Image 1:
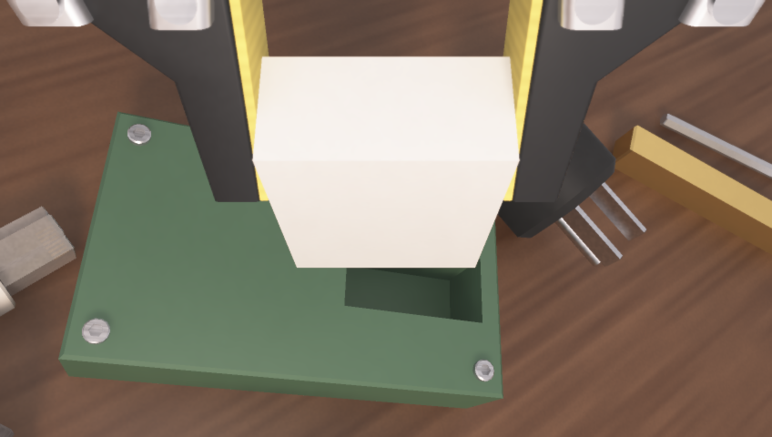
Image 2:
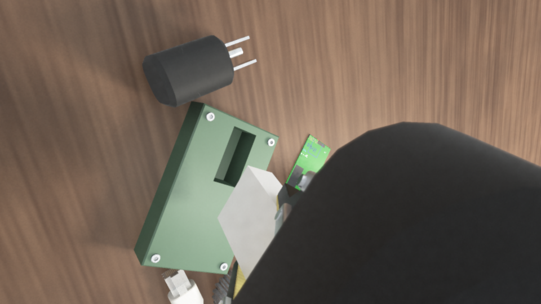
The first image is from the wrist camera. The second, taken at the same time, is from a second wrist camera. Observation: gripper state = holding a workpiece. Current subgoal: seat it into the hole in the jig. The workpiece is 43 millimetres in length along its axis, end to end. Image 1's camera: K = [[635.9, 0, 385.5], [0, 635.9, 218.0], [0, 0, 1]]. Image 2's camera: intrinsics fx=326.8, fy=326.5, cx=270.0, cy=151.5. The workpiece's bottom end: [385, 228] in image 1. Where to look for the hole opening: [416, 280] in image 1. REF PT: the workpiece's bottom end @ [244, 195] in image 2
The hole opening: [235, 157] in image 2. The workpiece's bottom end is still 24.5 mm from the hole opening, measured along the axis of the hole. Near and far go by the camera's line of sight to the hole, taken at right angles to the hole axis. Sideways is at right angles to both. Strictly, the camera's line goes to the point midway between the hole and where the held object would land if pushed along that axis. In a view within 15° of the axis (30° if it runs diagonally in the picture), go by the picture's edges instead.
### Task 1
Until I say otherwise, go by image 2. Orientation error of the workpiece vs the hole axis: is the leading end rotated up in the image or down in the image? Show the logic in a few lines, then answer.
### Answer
Leading end at [244, 195]
30 mm back along its center line: [268, 234]
If it were straight, that would be at [277, 214]
The difference has a component of 21.9 px down in the image
At about 2.27 px/mm, that's 21.9 / 2.27 = 9.6 mm
Its back end leans asin(9.6 / 30) = 19° that way, so its leading end points up in the image
=> Up
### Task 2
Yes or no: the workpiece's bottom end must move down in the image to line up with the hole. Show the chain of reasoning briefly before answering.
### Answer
Leading end at [244, 195], hole at [235, 157]
Gap along the axis ≈ 24.5 mm
Pushed straight in, it lands at [224, 183]
Its miss has a component of 27.5 px down in the image
Scale that way ≈ 1.72 px/mm
Offset = 27.5 / 1.72 = 16.0 mm
=> No
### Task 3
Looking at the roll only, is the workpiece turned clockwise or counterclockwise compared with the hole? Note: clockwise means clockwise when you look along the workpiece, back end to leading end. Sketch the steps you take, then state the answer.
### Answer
Across its leading end, its midline runs from [229, 220] to [260, 169]
Matched to the hole, that would run from [229, 219] to [261, 169]
So it's rolled about 2° counterclockwise
=> Counterclockwise
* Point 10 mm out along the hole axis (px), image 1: [433, 267]
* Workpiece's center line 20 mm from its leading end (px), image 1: [385, 182]
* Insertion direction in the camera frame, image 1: [-0.33, 0.38, 0.86]
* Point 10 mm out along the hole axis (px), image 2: [243, 161]
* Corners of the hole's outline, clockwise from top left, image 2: [234, 126], [256, 135], [236, 187], [213, 181]
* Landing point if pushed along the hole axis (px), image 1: [349, 268]
